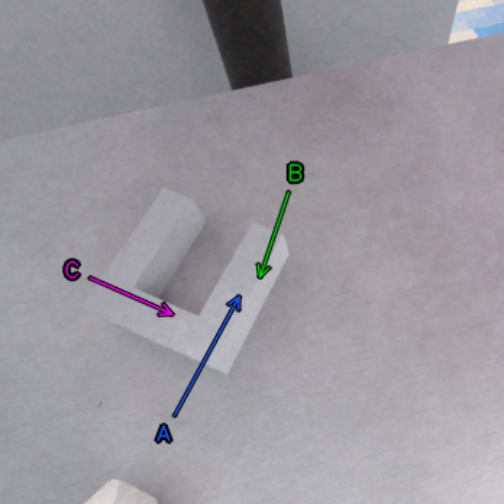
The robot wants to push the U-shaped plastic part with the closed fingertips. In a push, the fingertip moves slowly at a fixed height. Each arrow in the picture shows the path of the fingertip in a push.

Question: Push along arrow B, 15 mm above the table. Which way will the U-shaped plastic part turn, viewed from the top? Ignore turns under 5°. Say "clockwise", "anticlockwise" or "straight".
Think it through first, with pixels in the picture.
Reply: The push goes from (288, 192) to (260, 276).
In the picture, it goes mostly down.
The center of mass is at (188, 287).
The push's line passes right of the center of mass.
Pushing down, right of the center of mass, turns it clockwise.
Answer: clockwise
